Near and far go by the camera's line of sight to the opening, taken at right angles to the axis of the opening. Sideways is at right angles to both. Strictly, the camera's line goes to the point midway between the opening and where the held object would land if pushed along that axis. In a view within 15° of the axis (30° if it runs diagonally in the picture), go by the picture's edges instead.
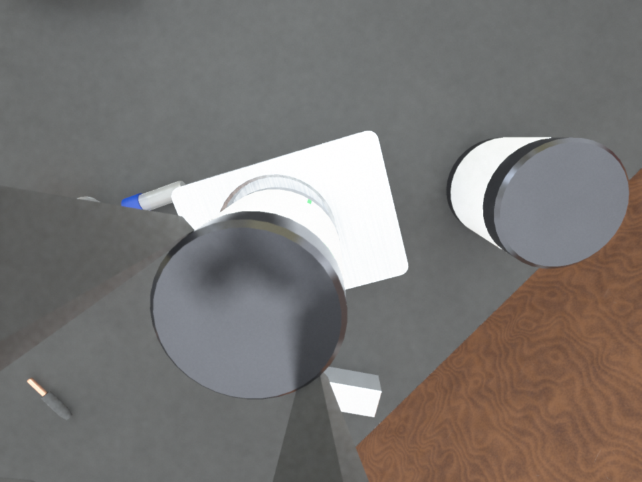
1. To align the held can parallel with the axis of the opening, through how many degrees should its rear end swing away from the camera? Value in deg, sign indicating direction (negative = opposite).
0.0

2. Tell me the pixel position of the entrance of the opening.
(276, 235)

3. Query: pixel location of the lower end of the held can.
(279, 247)

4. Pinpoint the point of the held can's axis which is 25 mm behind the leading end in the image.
(272, 263)

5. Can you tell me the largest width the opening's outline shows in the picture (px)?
114

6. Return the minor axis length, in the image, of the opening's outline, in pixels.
108

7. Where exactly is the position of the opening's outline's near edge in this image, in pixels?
(301, 184)

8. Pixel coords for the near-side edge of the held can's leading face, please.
(304, 197)

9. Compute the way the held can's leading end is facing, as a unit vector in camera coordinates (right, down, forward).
[0.02, -0.28, 0.96]

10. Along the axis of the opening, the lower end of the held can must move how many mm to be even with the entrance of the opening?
23 mm

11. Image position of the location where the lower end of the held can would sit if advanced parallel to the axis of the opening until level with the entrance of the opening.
(284, 236)

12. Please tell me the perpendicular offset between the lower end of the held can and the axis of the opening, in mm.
5
